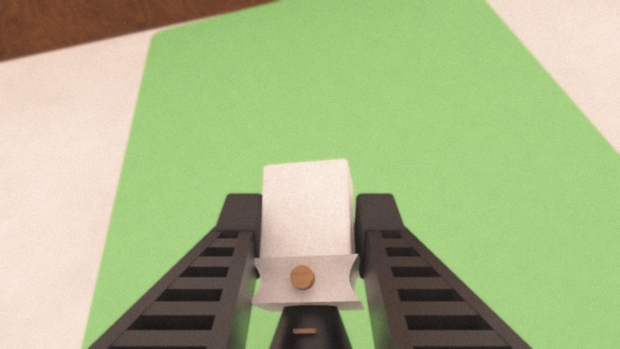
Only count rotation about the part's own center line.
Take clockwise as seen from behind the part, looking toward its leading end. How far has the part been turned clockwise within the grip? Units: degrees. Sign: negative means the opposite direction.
-10
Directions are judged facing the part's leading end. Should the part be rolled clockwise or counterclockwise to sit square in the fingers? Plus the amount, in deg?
Counterclockwise, 10°
